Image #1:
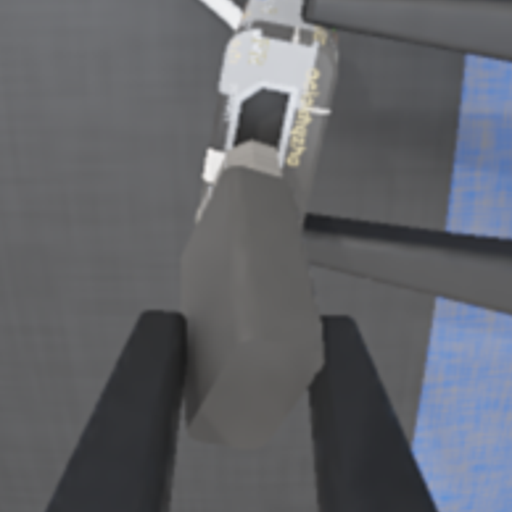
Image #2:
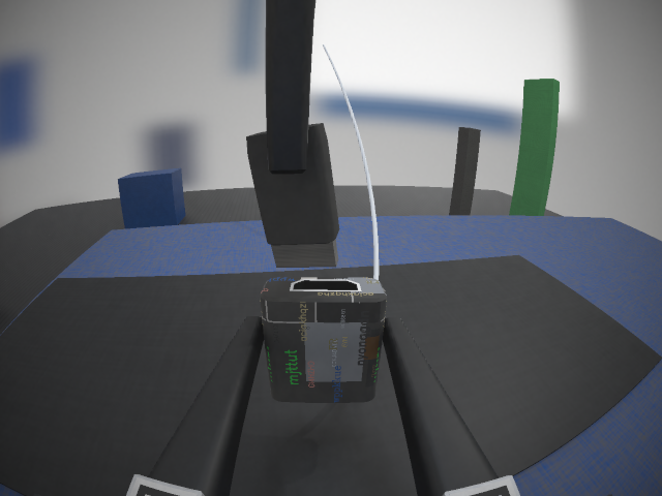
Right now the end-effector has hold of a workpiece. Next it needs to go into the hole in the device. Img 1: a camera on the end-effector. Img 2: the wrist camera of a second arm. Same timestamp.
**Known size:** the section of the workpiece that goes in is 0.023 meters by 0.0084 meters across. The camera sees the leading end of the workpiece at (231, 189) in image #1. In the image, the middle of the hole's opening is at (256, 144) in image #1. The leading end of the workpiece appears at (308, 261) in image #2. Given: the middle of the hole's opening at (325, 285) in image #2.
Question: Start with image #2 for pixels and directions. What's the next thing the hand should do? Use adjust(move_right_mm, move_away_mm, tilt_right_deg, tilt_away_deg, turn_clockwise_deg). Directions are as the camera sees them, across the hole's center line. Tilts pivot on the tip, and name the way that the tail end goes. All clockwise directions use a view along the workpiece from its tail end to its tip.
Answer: adjust(6.5, -3.0, 9, 11, -13)
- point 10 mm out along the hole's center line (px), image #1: (252, 165)
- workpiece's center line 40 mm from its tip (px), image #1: (247, 350)
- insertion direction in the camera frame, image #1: [0.03, -0.40, 0.92]
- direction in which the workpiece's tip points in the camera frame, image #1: [-0.12, -0.56, 0.82]
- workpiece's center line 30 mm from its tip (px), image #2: (294, 185)
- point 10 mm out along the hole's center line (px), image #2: (325, 260)
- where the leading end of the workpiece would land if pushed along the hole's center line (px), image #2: (308, 282)
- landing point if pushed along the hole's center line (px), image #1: (236, 171)
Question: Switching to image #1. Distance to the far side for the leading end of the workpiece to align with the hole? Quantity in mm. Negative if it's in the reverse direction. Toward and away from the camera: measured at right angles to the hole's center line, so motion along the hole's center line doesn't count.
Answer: -6.6
